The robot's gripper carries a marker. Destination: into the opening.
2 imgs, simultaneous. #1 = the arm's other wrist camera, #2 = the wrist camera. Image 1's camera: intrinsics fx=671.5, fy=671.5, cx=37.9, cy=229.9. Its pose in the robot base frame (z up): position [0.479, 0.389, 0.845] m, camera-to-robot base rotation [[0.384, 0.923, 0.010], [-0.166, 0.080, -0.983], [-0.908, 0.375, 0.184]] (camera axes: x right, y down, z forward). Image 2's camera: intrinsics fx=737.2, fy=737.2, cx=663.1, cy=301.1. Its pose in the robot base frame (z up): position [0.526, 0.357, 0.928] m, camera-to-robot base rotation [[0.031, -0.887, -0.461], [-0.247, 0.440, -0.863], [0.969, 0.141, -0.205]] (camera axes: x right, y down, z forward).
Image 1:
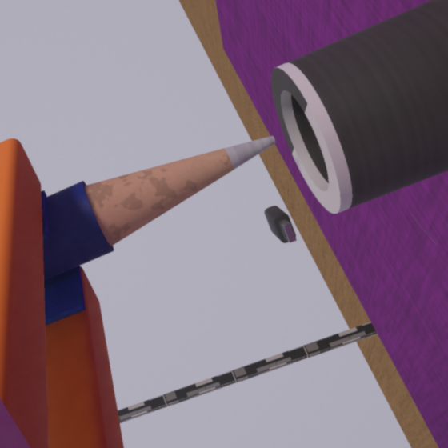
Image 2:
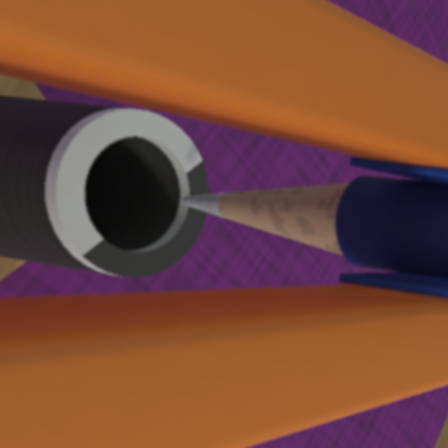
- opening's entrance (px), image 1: [303, 141]
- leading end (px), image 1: [273, 139]
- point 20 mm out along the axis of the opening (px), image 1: [193, 186]
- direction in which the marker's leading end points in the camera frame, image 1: [0.90, -0.40, -0.18]
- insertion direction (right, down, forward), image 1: [0.91, -0.38, -0.18]
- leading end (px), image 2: [185, 200]
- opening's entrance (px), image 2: [140, 194]
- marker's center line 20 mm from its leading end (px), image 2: [287, 212]
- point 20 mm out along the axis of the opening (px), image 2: [246, 209]
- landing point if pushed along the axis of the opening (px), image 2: [168, 198]
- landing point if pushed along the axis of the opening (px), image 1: [293, 131]
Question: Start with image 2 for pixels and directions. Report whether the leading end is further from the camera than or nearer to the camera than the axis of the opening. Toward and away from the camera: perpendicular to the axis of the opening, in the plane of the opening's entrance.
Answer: further
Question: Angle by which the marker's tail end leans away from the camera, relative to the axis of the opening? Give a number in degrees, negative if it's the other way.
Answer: -1
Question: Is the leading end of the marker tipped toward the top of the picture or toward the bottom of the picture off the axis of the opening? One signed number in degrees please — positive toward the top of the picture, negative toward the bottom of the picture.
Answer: -1
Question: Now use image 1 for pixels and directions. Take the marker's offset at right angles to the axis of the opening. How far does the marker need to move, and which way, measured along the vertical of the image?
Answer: 2.3 mm toward the bottom
